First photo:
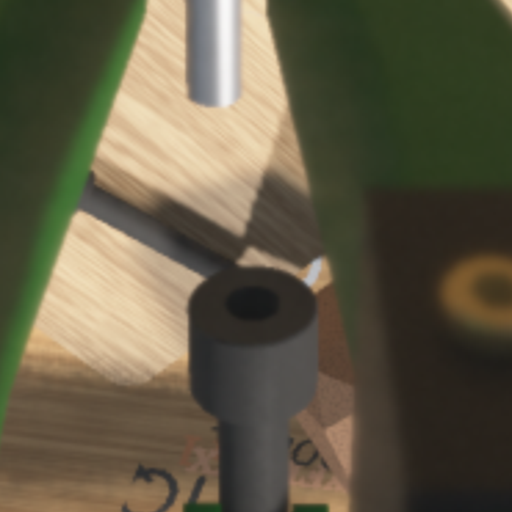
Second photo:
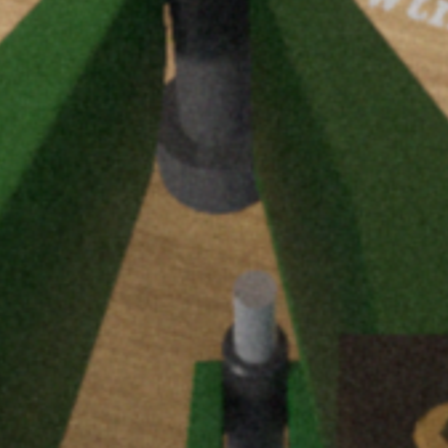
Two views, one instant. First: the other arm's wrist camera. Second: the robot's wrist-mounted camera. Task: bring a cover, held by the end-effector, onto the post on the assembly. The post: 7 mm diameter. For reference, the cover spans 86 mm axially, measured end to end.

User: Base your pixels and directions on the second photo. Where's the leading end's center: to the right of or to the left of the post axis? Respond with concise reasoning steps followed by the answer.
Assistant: Leading end at (219, 161), post at (255, 289)
Gap along the axis ≈ 33.6 mm
Pushed straight on, it lands at (224, 282)
Its miss has a component of 30.0 px to the left
Scale that way ≈ 6.16 px/mm
Offset = 30.0 / 6.16 = 4.9 mm
So: left
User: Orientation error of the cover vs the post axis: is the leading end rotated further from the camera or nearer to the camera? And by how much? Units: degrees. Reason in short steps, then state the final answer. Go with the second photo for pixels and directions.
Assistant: Leading end at (219, 161)
30 mm back along its center line: (211, 35)
If it were straight, that would be at (213, 19)
The difference has a component of 14.5 px nearer to the camera
At about 5.92 px/mm, that's 14.5 / 5.92 = 2.4 mm
Its back end leans asin(2.4 / 30) = 5° that way, so its leading end points further from the camera
So: 5° further
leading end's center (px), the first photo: (252, 303)
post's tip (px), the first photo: (214, 92)
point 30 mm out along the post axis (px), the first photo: (215, 287)
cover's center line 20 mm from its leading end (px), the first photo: (253, 427)
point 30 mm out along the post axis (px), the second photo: (254, 182)
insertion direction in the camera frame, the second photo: [0.03, 0.70, 0.71]
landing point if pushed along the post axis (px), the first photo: (253, 87)
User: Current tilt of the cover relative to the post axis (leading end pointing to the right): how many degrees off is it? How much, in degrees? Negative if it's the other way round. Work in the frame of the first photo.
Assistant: -1
